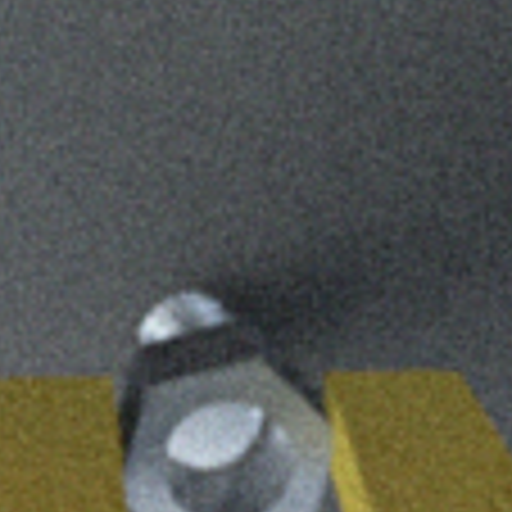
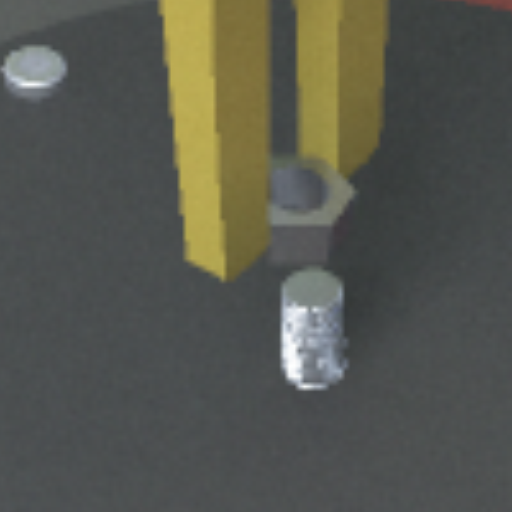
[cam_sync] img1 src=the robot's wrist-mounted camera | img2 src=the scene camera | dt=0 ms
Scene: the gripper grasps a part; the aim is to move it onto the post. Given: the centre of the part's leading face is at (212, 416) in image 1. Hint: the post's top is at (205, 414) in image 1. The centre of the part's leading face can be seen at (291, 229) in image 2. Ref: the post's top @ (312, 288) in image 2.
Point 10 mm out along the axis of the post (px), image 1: (220, 491)
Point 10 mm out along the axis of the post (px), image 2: (310, 210)
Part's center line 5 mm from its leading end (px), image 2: (297, 190)
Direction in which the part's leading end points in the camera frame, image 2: [-0.14, 0.71, 0.69]
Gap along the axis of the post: 6.3 mm
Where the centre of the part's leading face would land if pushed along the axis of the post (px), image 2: (292, 279)
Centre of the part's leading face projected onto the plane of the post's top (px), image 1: (203, 371)

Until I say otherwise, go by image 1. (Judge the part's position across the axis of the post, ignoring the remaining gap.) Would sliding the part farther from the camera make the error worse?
No

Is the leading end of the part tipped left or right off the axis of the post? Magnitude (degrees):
Left, 3°

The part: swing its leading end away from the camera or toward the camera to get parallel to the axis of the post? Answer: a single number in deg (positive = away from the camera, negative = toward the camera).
6

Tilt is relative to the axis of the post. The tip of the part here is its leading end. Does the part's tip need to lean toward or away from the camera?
It needs to lean away from the camera.
